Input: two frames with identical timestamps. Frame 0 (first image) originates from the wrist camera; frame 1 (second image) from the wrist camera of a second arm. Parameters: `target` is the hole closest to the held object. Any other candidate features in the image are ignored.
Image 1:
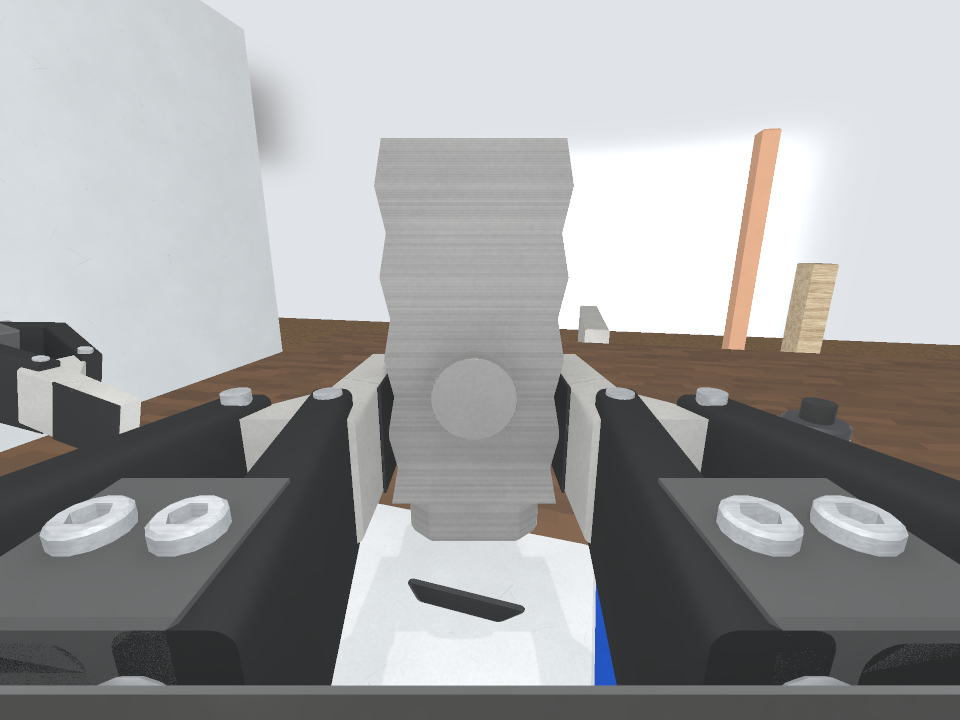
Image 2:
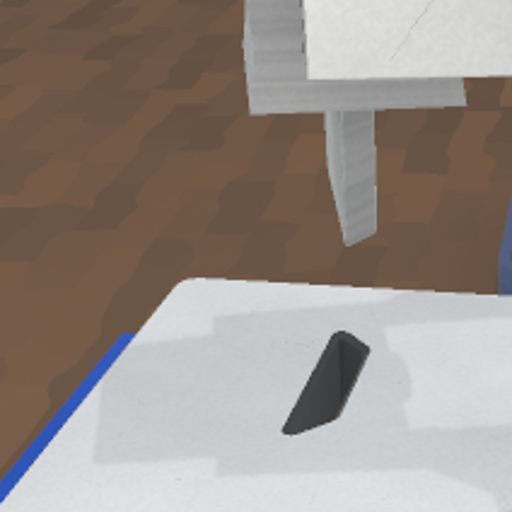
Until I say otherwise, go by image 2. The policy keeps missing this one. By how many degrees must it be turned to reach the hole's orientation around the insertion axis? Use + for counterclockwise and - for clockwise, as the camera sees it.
-17°

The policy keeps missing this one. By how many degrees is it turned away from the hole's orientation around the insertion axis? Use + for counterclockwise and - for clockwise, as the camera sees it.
17°

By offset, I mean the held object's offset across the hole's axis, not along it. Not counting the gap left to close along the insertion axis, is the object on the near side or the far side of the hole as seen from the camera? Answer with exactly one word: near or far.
far

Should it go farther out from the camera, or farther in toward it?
Farther in toward the camera, 3.9 mm.

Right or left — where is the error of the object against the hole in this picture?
Right

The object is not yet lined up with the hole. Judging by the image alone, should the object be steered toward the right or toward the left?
Toward the left

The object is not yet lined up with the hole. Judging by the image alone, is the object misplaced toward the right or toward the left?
Toward the right
